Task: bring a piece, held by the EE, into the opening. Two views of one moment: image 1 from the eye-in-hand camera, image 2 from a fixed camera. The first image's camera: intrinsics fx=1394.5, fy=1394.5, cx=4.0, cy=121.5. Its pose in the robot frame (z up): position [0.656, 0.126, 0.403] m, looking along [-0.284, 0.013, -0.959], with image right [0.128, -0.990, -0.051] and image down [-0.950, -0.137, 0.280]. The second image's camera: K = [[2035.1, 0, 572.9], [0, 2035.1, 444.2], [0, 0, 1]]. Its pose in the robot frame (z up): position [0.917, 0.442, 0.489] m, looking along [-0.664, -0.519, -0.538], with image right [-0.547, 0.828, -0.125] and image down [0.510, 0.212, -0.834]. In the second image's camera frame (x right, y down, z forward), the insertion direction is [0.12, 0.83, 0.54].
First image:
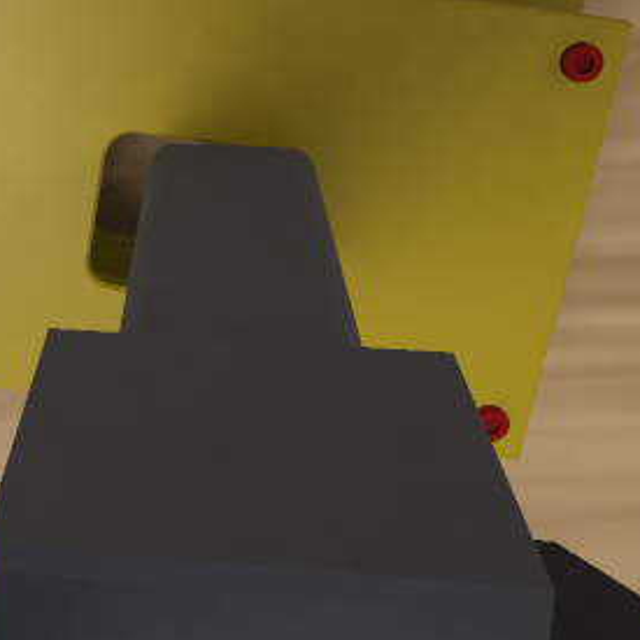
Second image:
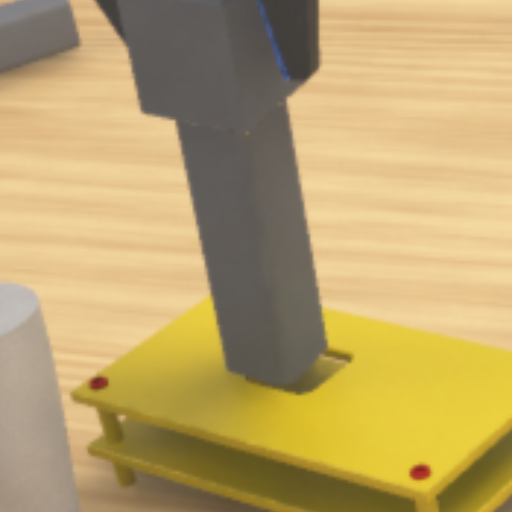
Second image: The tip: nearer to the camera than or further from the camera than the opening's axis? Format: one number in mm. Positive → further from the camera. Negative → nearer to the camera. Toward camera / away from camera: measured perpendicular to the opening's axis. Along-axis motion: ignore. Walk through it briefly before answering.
The second image: tip at (277, 356), opening at (300, 367)
The first image: tip at (228, 224), opening at (178, 219)
Let g be the gap along the axis, d the offset away from the second image's camera, and s the offset to the right in the second image
s ≈ -5.1 mm
In the second image it looks 4.1 mm out along the axis: 0.87 g + 0.48 d = 4.1
In the first image it looks 1.8 mm out along the axis: 0.35 g + 0.83 d + 0.42 s = 1.8
Solving: g = 2.7 mm, d = 3.6 mm
Final answer: +3.6
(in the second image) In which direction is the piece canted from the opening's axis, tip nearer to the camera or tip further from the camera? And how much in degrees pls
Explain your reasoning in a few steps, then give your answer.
If it were straight, the piece would be seen about 61° from end-on
It's seen about 56° from end-on
Its rear end leans 61 - 56 = 5° nearer to the camera, so its tip points further from the camera
Final answer: Further, 5 degrees
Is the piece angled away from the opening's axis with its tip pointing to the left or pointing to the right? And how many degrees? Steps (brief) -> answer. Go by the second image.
Tip at (277, 356)
50 mm back along its center line: (246, 190)
If it were straight, that would be at (236, 183)
The difference has a component of 8.0 px to the right
At about 4.09 px/mm, that's 8.0 / 4.09 = 2.0 mm
Its rear end leans asin(2.0 / 50) = 2° that way, so its tip points to the left
Final answer: Left, 2 degrees
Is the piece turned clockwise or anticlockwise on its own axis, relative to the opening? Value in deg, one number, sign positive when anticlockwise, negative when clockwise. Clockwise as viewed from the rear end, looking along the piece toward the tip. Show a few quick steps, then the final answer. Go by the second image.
Across its tip, its midline runs from (243, 347) to (311, 364)
Matched to the opening, that would run from (246, 345) to (308, 367)
So it's rolled about 7° anticlockwise
Final answer: +7
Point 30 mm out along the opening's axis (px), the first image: (196, 312)
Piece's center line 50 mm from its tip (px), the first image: (233, 380)
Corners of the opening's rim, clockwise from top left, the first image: (109, 130), (274, 153), (245, 305), (85, 282)
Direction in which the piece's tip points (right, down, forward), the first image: [0.15, -0.23, 0.96]
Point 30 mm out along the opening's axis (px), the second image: (276, 265)
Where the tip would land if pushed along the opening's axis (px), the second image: (279, 364)
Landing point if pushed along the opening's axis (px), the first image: (226, 217)
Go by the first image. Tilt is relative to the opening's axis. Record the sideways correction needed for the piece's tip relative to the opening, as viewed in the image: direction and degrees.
Left, 4°
